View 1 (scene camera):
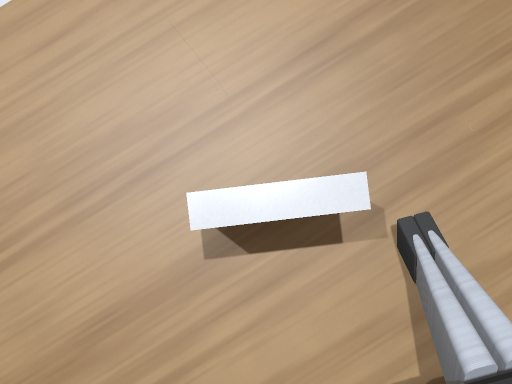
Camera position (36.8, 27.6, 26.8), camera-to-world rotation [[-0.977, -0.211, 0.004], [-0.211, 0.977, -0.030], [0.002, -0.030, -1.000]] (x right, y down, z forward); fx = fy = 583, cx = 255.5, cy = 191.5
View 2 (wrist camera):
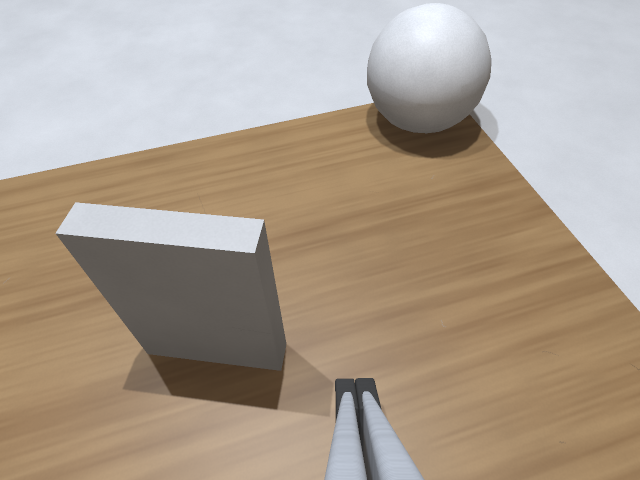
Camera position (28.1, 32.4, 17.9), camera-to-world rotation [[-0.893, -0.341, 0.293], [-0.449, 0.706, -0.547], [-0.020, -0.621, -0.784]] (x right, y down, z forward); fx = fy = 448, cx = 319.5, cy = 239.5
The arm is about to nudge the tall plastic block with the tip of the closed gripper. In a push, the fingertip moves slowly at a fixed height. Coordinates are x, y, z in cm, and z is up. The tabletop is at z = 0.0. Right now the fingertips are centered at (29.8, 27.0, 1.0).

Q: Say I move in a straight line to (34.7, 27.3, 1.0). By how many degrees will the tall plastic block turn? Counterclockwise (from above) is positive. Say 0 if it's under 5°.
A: 14

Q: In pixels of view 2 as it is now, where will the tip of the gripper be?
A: (240, 355)

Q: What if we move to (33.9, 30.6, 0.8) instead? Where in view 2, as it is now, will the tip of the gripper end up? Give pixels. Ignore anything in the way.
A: (208, 443)

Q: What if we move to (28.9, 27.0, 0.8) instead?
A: (376, 415)
